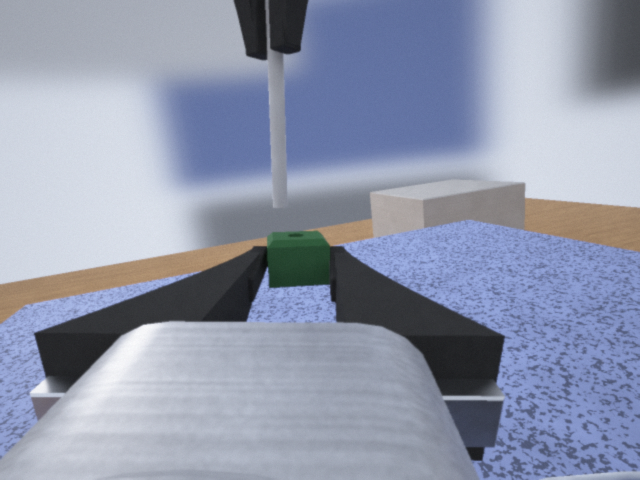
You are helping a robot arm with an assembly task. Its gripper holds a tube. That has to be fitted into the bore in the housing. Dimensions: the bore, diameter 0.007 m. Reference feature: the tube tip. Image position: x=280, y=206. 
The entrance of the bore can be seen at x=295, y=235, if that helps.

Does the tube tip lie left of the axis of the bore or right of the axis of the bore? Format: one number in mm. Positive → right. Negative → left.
-6.2

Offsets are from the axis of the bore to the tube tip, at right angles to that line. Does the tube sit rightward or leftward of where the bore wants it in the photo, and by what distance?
Leftward, 6.2 mm

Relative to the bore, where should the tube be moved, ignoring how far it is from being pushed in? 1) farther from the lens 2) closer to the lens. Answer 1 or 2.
1

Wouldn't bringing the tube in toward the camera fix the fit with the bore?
No

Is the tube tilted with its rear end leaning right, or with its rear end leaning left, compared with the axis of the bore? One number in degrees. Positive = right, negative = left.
0
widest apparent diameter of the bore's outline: 16 px
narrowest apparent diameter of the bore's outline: 4 px
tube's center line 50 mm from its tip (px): x=276, y=77
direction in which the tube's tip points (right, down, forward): [0.01, 0.97, 0.24]
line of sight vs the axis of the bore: 77°
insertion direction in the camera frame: [0.01, 0.97, 0.24]
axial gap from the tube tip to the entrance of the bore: 12.9 mm
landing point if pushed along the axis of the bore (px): x=281, y=237
